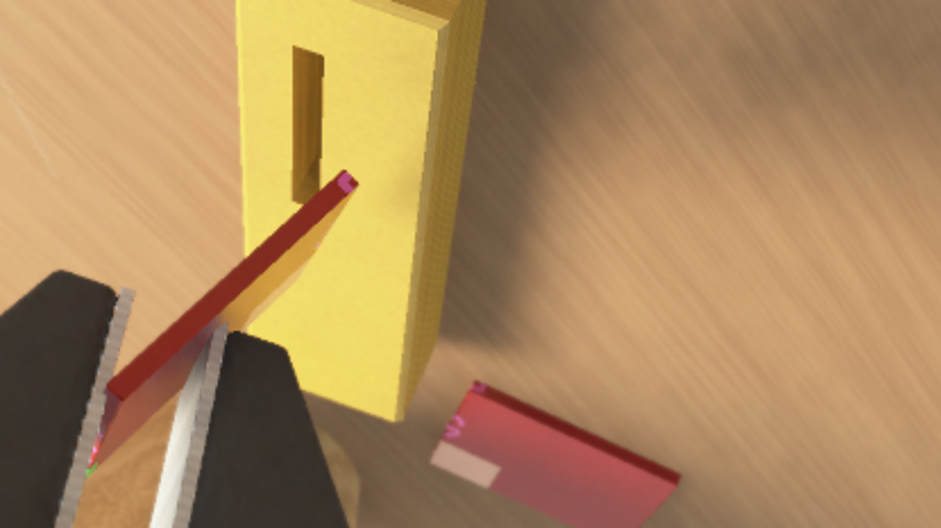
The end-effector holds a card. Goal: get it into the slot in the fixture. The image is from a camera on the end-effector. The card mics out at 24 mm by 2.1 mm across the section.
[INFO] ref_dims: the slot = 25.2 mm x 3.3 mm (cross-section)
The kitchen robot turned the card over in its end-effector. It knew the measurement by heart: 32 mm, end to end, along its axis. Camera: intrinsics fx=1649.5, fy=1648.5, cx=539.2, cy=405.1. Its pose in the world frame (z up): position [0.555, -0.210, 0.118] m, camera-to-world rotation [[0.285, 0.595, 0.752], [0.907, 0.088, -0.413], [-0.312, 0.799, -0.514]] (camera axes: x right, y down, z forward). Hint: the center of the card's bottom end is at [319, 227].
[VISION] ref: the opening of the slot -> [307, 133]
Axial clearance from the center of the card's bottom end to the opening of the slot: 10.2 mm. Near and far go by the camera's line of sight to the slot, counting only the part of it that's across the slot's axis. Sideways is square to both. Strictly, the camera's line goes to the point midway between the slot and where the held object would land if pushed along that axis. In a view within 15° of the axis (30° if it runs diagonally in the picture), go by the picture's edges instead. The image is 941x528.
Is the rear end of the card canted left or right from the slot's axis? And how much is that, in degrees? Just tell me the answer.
left, 17 degrees
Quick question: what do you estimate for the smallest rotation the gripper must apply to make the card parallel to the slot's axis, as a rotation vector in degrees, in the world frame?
[-15, 9, 0]
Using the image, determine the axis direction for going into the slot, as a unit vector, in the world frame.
[0.00, 0.00, -1.00]
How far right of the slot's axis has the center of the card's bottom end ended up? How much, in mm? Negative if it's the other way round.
5.6
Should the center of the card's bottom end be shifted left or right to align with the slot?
left
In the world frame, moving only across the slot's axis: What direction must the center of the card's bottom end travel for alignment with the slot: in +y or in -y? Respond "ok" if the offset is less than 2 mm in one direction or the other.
-y
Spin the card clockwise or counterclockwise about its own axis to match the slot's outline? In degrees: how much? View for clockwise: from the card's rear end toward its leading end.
counterclockwise, 18 degrees
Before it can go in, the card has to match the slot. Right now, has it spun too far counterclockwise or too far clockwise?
clockwise
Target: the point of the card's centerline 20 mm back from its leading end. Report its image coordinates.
[183, 353]
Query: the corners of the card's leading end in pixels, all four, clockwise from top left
[345, 167], [361, 183], [297, 280], [282, 267]
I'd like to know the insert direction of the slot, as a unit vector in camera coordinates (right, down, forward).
[0.31, -0.80, 0.51]
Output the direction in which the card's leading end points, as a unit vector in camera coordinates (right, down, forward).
[0.58, -0.65, 0.49]
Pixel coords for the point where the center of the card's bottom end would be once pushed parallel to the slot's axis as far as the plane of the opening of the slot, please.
[356, 154]
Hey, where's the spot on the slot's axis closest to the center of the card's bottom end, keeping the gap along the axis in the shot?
[268, 205]
